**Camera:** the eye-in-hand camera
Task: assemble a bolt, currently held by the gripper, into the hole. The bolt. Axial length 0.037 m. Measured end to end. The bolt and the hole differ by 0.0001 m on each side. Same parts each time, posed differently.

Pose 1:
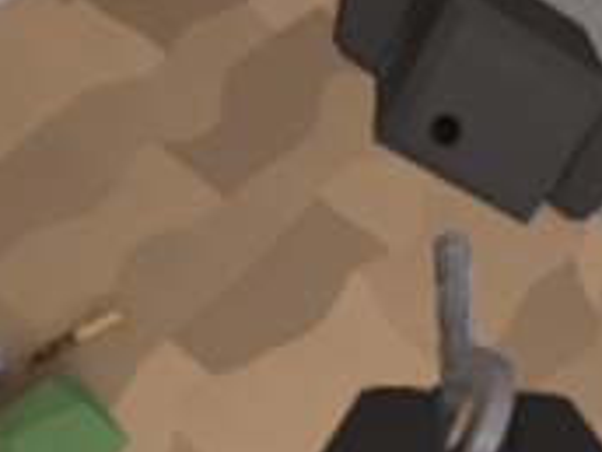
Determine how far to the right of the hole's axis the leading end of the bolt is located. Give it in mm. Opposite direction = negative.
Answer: -1
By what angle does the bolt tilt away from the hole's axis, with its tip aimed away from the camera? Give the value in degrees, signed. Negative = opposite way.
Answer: -10
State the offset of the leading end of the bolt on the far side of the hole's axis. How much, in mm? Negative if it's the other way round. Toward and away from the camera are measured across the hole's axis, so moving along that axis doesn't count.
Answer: +3

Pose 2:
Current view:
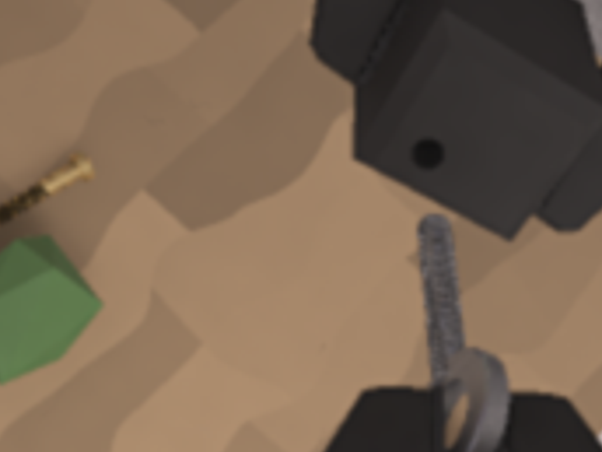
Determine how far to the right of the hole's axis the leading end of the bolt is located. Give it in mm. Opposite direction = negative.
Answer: 0
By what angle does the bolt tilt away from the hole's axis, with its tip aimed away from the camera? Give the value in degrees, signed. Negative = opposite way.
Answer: -5
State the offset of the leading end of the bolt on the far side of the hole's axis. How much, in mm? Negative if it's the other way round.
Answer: -2

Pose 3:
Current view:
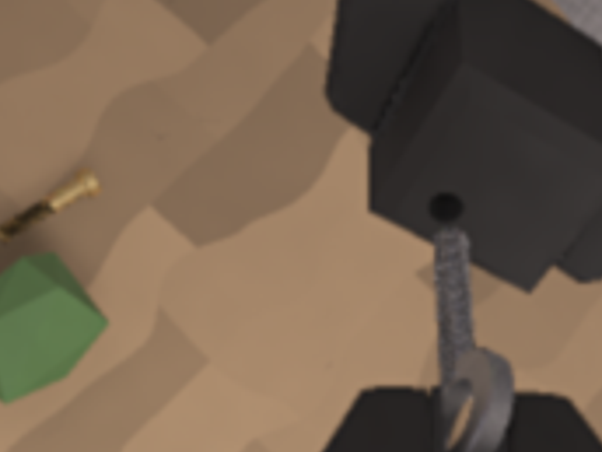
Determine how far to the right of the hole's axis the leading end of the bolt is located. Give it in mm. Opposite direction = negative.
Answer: 0
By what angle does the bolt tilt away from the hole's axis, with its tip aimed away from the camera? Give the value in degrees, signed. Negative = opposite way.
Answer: 0
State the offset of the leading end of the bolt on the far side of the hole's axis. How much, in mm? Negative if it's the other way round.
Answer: -2

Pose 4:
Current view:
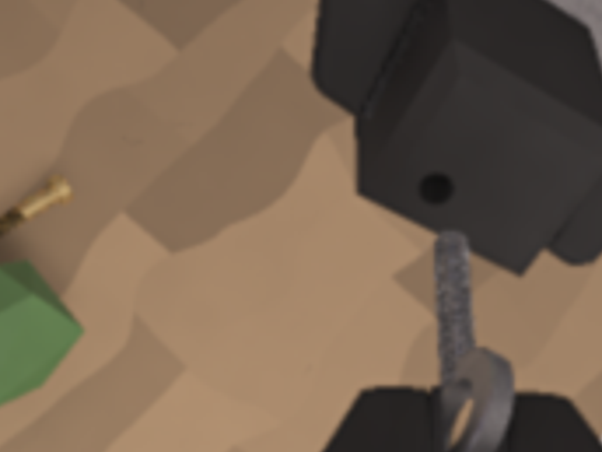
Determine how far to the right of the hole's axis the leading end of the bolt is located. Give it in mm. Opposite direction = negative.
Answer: +1
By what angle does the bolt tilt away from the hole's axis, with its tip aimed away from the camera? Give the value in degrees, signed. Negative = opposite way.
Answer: 0
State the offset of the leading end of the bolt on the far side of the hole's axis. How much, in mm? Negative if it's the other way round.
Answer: +1

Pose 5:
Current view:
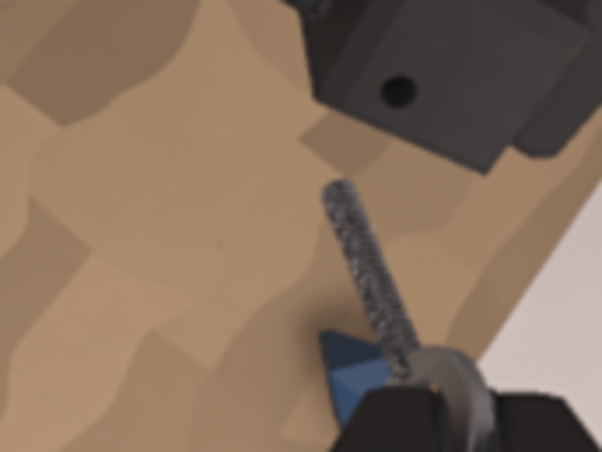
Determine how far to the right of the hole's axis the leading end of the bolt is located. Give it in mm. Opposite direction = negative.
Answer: -9
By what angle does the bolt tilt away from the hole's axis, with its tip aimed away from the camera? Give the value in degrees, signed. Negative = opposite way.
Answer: -12

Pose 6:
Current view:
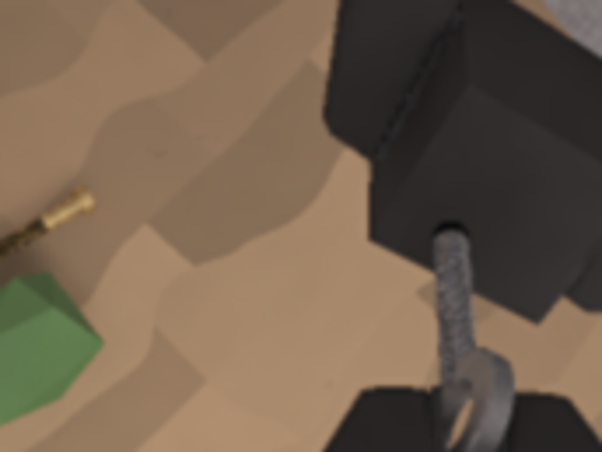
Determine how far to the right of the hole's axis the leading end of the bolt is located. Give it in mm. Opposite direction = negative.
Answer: 0
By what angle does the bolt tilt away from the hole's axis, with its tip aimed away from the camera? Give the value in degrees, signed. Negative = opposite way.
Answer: 0
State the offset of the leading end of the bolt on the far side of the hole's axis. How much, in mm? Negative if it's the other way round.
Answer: 0

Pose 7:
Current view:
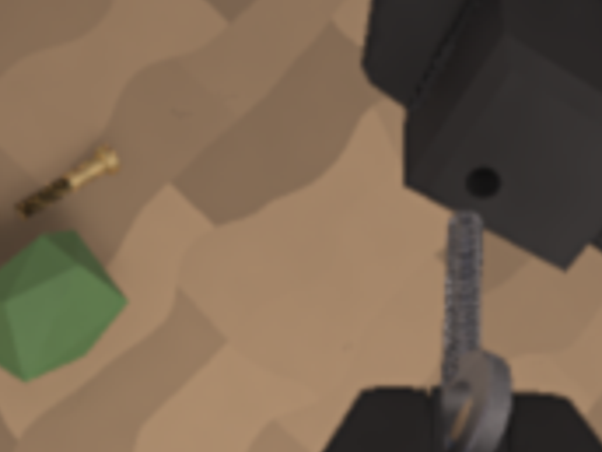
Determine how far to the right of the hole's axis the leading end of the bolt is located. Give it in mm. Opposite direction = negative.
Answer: -2
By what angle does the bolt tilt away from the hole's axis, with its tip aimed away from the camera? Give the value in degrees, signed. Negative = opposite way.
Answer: -4
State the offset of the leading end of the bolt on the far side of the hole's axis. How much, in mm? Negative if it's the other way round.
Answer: -2

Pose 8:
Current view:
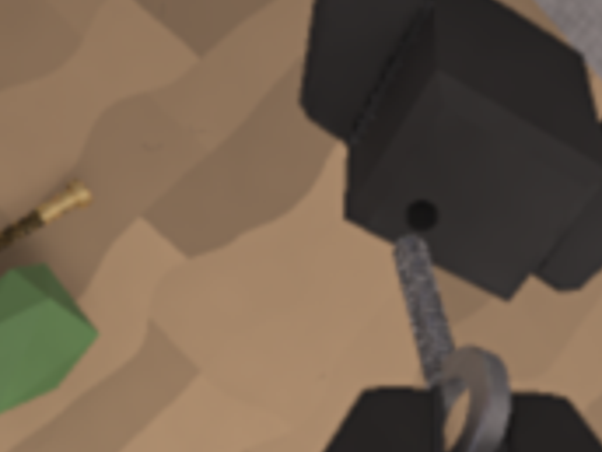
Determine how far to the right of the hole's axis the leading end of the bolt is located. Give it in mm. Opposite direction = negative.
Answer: -2
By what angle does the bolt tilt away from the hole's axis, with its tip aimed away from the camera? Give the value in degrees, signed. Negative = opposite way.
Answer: +1
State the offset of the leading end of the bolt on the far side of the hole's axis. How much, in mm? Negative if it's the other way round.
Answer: -1
